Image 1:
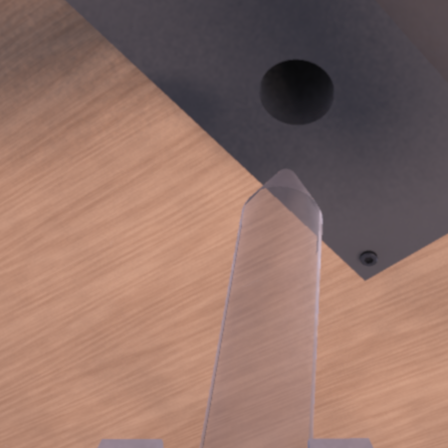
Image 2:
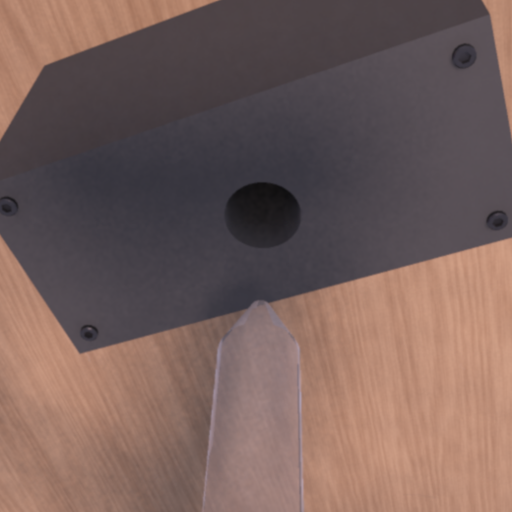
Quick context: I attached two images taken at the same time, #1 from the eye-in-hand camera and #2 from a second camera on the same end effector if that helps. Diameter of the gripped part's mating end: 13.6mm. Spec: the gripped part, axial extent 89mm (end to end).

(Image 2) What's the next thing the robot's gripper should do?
It's lined up and straight, so push it straight in.
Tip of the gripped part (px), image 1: [286, 176]
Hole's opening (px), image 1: [296, 93]
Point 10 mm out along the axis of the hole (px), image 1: [293, 118]
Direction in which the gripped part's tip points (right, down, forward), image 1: [0.11, -0.57, 0.82]
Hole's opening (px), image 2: [262, 216]
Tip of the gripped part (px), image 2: [260, 307]
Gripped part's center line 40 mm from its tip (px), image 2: [253, 488]
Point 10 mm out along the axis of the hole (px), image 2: [261, 243]
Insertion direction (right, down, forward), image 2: [0.03, -0.64, 0.77]
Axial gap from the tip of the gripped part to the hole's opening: 30 mm
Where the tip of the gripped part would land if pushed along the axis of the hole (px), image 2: [263, 217]
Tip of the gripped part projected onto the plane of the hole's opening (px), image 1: [295, 94]
